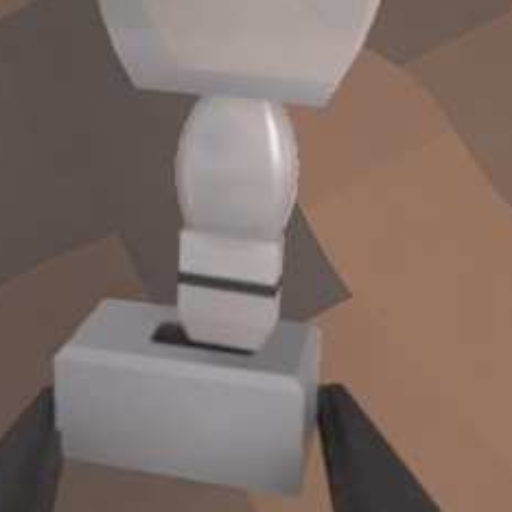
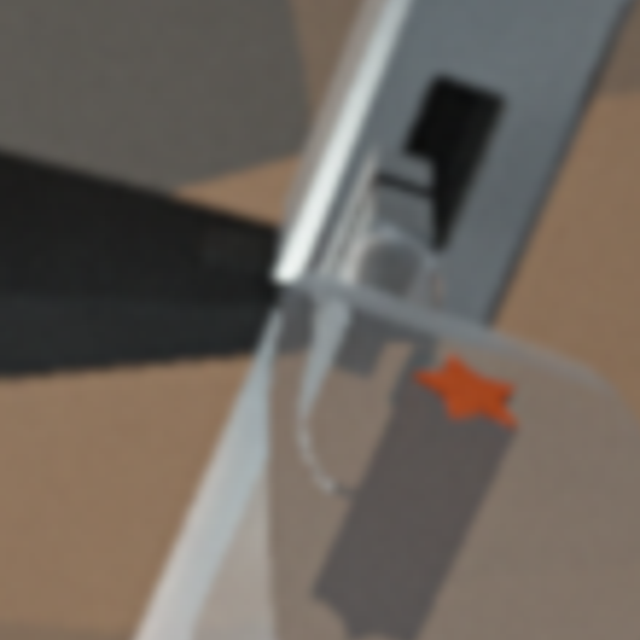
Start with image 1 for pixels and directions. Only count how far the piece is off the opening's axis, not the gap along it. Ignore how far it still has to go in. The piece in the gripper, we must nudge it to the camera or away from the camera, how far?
Away from the camera, 4.7 mm.

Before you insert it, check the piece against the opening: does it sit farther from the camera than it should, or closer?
Closer

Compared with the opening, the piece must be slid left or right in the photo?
Left

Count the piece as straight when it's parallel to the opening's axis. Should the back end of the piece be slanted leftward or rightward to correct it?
It should be slanted leftward.

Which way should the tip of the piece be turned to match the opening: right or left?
Right
